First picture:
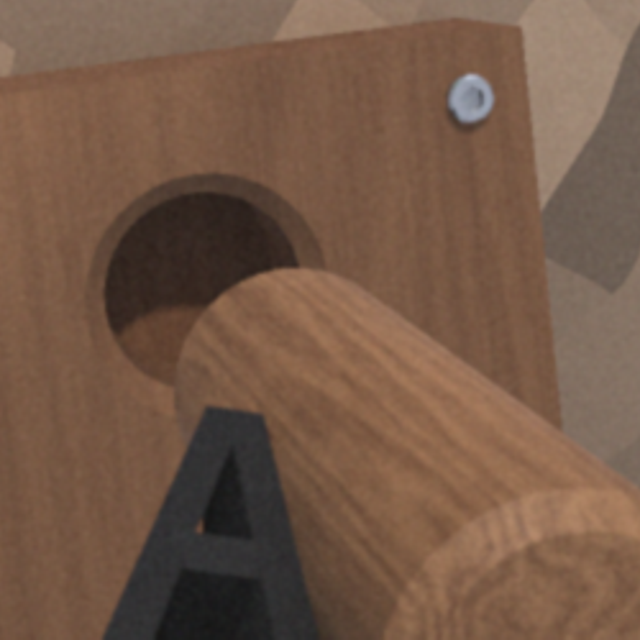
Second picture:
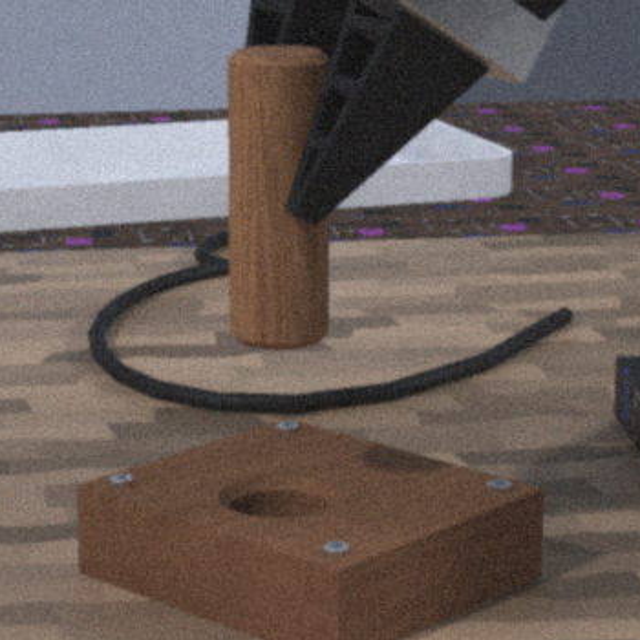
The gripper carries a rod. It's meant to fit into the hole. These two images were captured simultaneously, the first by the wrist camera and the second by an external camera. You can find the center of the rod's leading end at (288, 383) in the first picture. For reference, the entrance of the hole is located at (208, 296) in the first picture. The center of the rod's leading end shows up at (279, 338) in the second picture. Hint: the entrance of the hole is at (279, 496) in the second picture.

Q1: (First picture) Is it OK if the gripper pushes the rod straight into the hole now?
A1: Yes. It's lined up and straight, so push it straight in.
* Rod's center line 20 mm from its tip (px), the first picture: (376, 478)
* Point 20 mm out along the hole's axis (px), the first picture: (262, 355)
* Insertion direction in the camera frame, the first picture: [-0.14, -0.05, 0.99]
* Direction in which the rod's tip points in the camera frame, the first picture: [-0.14, -0.05, 0.99]
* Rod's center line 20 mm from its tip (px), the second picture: (278, 220)
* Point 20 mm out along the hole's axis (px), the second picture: (279, 383)
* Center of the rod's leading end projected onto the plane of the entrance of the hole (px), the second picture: (279, 496)
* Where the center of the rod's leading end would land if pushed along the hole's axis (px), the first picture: (208, 296)
